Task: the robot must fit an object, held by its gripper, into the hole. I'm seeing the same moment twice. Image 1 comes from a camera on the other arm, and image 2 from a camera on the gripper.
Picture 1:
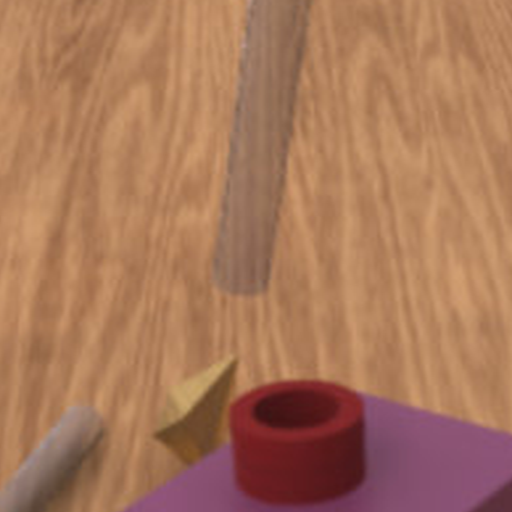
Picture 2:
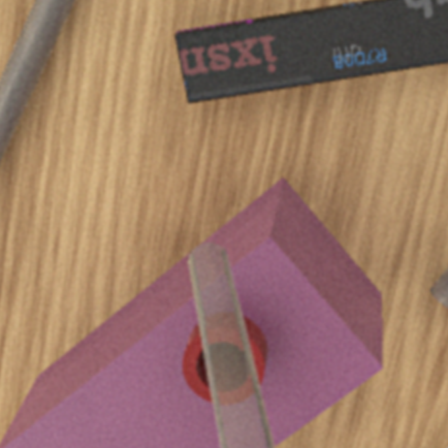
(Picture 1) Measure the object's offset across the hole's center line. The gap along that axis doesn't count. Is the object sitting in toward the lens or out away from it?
out

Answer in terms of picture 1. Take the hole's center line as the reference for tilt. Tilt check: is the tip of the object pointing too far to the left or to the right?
left

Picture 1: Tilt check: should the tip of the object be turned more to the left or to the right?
right

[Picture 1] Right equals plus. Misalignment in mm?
-7 mm

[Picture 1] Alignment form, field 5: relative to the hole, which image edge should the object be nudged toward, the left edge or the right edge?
Right edge

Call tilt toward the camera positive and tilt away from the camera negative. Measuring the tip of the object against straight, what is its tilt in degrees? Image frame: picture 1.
-2°
